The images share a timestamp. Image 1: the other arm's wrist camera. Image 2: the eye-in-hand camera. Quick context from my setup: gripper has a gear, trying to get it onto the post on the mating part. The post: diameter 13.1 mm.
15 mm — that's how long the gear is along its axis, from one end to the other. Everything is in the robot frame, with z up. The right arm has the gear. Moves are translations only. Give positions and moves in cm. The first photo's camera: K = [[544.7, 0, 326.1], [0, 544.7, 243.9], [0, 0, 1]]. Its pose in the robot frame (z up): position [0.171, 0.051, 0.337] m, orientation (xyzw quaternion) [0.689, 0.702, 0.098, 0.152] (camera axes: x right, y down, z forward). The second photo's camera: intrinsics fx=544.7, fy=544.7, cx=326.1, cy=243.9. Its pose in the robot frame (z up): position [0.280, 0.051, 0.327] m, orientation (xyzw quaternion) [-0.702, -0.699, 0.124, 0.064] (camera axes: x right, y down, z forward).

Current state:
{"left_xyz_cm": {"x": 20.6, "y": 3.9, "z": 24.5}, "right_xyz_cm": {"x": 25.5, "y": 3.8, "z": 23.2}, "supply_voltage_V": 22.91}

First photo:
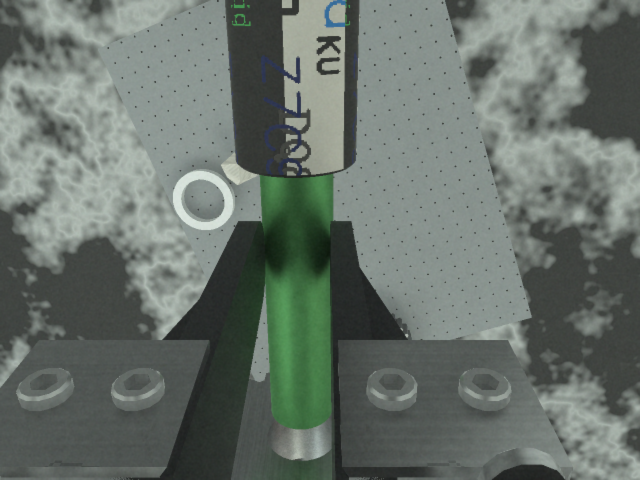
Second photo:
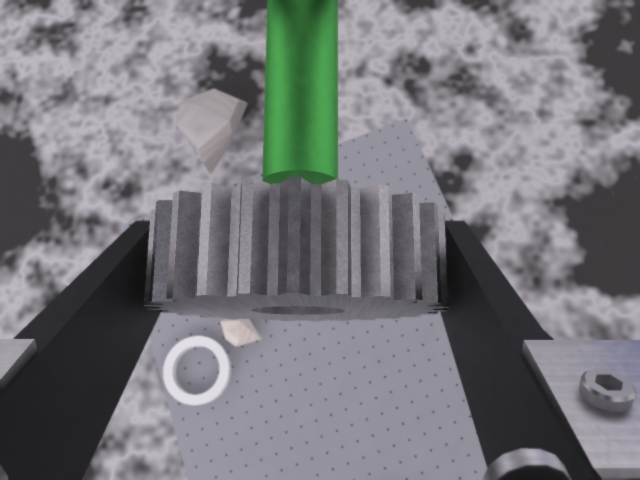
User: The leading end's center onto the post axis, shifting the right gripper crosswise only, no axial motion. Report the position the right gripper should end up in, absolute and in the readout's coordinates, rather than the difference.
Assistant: {"x": 25.5, "y": 3.8, "z": 23.2}
